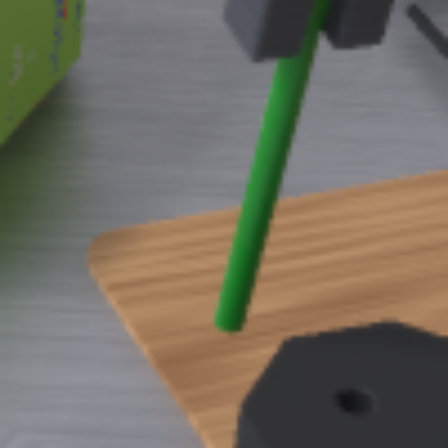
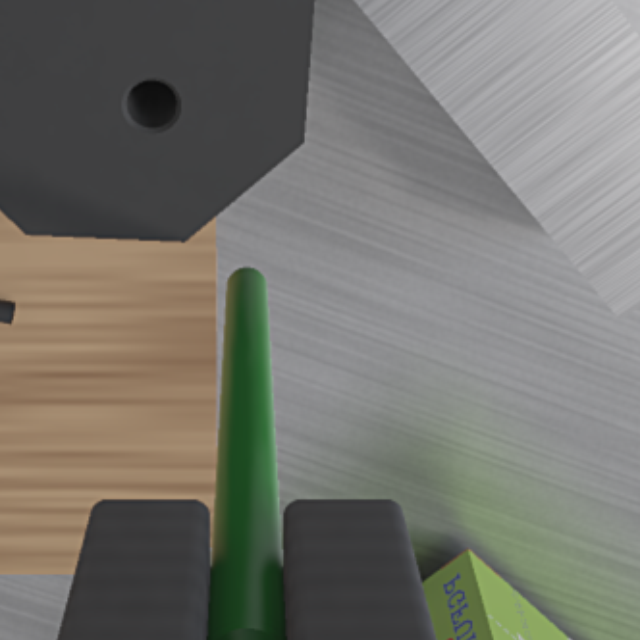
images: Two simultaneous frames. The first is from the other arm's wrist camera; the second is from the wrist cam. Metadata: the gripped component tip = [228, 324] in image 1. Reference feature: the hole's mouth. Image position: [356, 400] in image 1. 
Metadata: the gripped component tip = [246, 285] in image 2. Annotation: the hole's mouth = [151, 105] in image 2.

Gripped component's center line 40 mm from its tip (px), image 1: [285, 99]
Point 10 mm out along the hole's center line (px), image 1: [367, 340]
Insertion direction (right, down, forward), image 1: [-0.11, 0.84, 0.53]
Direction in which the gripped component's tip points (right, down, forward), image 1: [-0.18, 0.75, 0.63]
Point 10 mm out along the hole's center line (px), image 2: [143, 140]
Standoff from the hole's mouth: 0 mm
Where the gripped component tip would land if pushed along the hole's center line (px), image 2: [246, 283]
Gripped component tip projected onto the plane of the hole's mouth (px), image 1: [228, 326]

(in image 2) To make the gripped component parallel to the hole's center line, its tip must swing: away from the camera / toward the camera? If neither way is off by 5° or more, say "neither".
Toward

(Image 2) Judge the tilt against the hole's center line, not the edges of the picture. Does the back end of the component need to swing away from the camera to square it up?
Yes

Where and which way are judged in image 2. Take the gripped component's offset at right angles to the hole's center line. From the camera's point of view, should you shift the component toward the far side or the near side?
The near side

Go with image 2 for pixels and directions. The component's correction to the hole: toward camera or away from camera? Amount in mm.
Toward camera, 19 mm.

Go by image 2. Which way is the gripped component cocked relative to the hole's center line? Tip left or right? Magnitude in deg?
Right, 1°

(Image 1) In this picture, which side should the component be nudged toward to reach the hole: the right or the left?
It should be nudged toward the right.
